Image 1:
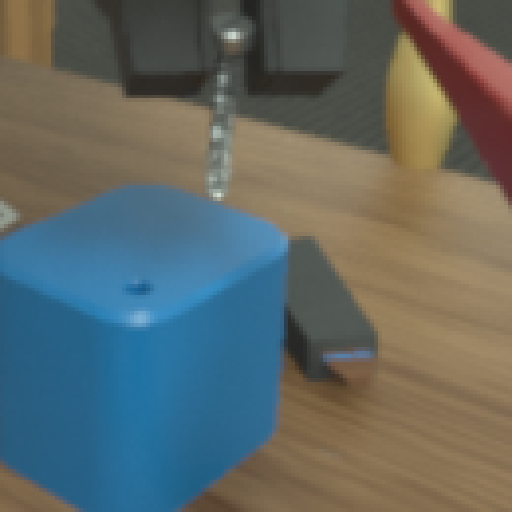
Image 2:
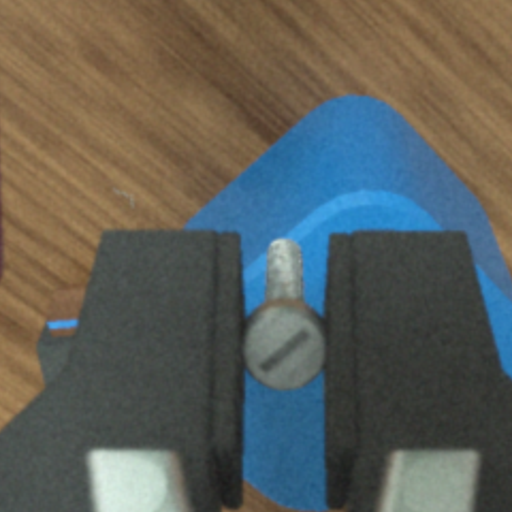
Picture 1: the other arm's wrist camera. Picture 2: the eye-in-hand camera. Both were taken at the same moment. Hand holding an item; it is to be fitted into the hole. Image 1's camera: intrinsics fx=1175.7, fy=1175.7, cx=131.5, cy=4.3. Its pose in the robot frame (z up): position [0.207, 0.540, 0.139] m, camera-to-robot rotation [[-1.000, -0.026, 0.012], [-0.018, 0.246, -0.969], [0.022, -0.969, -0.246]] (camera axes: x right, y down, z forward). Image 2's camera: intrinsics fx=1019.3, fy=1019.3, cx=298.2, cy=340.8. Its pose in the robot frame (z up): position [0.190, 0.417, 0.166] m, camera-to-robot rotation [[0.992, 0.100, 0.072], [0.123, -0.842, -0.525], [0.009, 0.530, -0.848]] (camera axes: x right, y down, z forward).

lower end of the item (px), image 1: (216, 191)
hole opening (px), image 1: (137, 287)
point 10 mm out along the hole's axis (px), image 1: (138, 234)
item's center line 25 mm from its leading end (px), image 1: (227, 53)
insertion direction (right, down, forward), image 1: [-0.02, 0.97, 0.25]
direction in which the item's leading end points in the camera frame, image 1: [-0.04, 0.90, 0.43]
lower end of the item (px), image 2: (284, 254)
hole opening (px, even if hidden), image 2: (363, 261)
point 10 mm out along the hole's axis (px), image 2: (368, 297)
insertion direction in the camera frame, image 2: [-0.01, -0.53, 0.85]
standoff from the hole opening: 23.5 mm
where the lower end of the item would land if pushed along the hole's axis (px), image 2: (285, 172)
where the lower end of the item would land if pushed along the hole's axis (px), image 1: (210, 323)

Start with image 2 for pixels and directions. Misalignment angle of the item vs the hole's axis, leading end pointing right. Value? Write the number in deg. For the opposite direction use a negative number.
-1

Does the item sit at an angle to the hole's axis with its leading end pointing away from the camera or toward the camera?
away

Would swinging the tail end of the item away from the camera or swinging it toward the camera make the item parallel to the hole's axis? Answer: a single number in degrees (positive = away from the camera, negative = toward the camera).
11

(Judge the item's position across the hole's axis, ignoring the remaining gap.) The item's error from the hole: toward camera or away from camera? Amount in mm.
Toward camera, 14.0 mm.

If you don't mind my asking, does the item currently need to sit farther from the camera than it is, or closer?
farther

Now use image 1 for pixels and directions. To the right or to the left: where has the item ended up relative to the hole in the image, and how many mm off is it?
To the right, 12.6 mm

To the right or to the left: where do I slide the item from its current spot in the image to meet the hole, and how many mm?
To the left, 12.6 mm

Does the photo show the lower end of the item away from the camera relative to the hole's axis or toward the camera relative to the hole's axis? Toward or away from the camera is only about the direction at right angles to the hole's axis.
toward

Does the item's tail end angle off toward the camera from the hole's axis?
yes

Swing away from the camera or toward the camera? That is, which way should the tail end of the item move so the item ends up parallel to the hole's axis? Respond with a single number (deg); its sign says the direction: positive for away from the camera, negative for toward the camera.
11
